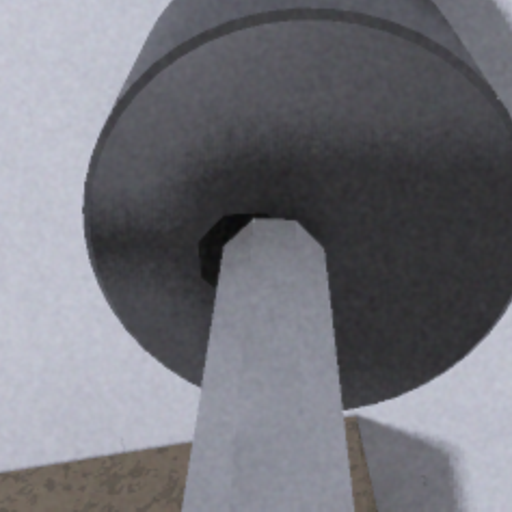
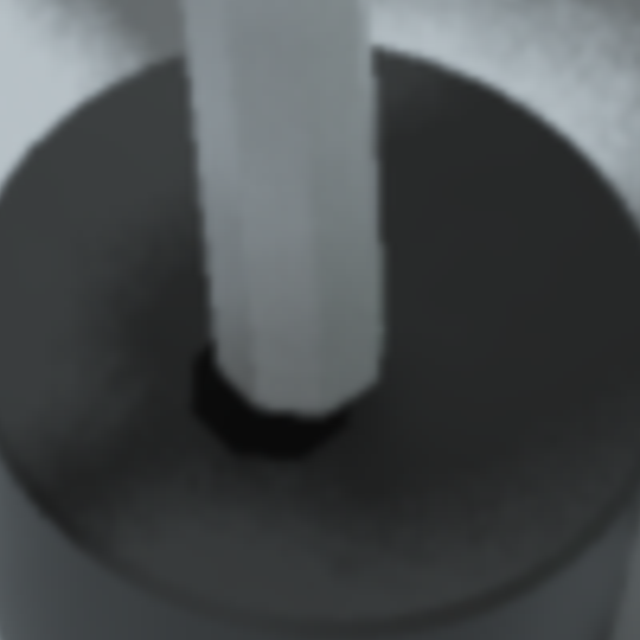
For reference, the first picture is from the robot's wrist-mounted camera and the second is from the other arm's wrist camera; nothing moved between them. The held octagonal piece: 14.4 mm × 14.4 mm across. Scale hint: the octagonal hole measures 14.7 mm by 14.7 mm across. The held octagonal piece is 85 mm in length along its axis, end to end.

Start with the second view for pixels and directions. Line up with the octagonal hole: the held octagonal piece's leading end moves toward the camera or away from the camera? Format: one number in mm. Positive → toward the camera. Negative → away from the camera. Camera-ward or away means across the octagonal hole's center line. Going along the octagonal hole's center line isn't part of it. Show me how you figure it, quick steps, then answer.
The second view: tip at (300, 351), octagonal hole at (271, 390)
The first view: tip at (273, 265), octagonal hole at (248, 257)
Let g be the gap along the axis, d the offset away from the second view's camera, and s the offset to the right in the second view
s ≈ 2.5 mm
In the second view it looks 3.8 mm out along the axis: 0.52 g + 0.85 d - 0.01 s = 3.8
In the first view it looks 0.8 mm out along the axis: 0.54 g - 0.66 d + 0.53 s = 0.8
Solving: g = 2.6 mm, d = 2.9 mm
Answer: 2.9
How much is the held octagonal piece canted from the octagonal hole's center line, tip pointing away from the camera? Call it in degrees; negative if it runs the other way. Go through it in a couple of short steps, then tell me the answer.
If it were straight, the held octagonal piece would be seen about 32° from end-on
It's seen about 38° from end-on
Its rear end leans 38 - 32 = 6° away from the camera, so its tip points toward the camera
Answer: -6
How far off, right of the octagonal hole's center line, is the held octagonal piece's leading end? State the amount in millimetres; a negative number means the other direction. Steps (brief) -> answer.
Tip at (300, 351), octagonal hole at (271, 390)
Gap along the axis ≈ 2.7 mm
Pushed straight in, it lands at (299, 366)
Its miss has a component of 26.6 px right
Scale that way ≈ 10.86 px/mm
Offset = 26.6 / 10.86 = 2.4 mm
Answer: 2.4
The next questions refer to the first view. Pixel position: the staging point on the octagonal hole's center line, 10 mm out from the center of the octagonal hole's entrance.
(245, 298)
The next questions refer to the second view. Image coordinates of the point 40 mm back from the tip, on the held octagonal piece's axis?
(280, 58)
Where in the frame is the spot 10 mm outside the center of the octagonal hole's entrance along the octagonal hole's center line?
(275, 332)
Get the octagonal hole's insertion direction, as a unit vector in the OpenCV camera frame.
[0.09, 0.65, 0.75]
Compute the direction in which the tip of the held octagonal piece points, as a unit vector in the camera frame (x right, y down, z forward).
[0.16, 0.73, 0.67]
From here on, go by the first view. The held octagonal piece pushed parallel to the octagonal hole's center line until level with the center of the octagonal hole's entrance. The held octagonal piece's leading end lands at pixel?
(273, 255)
